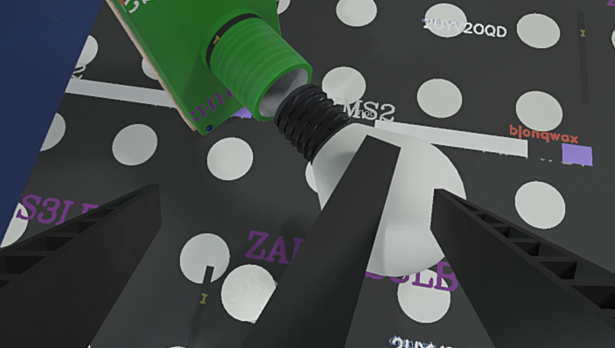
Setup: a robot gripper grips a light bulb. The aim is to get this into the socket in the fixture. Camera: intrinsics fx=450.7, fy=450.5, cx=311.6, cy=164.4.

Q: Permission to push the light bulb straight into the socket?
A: Yes. It's lined up and straight, so guide it straight in.
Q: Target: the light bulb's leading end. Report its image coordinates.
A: [295, 104]
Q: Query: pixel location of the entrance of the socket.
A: [284, 93]
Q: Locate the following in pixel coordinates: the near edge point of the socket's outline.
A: [273, 82]
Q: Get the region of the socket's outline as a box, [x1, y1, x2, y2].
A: [259, 68, 307, 116]
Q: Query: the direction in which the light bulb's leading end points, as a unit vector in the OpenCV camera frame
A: [-0.65, -0.70, 0.29]
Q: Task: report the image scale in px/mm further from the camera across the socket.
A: 1.0
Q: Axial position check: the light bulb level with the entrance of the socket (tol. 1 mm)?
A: no
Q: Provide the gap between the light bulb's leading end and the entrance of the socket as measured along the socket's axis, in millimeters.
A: 7.5 mm
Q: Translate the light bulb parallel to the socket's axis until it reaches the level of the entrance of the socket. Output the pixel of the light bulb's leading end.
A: [283, 93]
